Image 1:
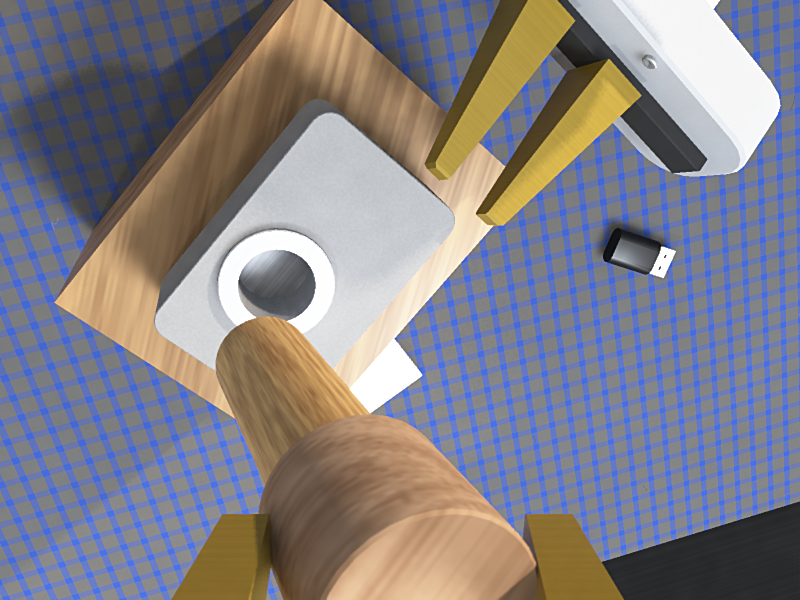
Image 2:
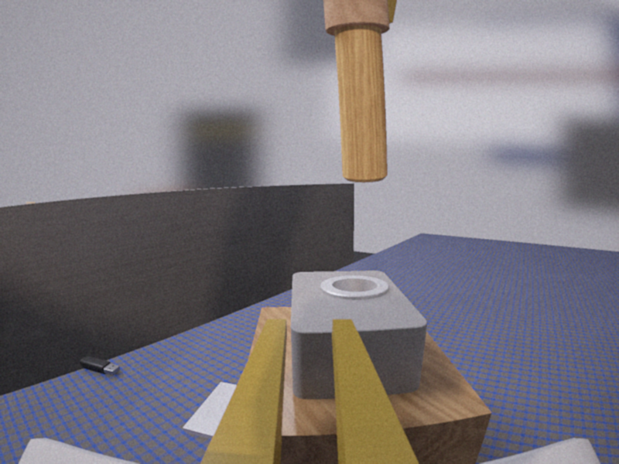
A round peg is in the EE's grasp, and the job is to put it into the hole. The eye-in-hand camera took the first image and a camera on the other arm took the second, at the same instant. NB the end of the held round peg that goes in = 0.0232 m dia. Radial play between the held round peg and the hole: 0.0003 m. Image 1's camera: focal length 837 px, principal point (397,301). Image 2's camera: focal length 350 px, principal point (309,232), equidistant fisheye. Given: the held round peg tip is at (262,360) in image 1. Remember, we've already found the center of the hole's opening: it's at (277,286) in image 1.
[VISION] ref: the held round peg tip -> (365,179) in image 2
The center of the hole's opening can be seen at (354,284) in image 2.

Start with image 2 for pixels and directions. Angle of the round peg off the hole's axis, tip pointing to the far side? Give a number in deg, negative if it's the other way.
10
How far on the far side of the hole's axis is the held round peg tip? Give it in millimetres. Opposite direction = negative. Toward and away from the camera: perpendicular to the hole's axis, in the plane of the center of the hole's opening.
5
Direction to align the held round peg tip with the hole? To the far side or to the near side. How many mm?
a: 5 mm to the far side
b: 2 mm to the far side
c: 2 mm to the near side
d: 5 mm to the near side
d
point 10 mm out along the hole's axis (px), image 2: (355,266)
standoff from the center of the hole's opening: 54 mm
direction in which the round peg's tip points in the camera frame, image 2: [0.06, 0.94, 0.32]
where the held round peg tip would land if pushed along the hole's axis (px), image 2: (363,282)
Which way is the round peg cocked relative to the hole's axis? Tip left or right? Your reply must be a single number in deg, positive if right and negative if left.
2
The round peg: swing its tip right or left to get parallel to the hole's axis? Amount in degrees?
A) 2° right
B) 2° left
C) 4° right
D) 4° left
B
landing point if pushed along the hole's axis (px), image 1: (254,286)
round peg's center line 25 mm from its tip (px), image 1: (284,395)
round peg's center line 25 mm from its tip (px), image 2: (363,130)
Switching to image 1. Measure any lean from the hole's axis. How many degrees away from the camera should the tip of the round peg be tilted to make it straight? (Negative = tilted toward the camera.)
-4°
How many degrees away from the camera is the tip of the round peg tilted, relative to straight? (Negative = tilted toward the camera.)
4°
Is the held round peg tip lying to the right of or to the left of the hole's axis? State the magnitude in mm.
7 mm left
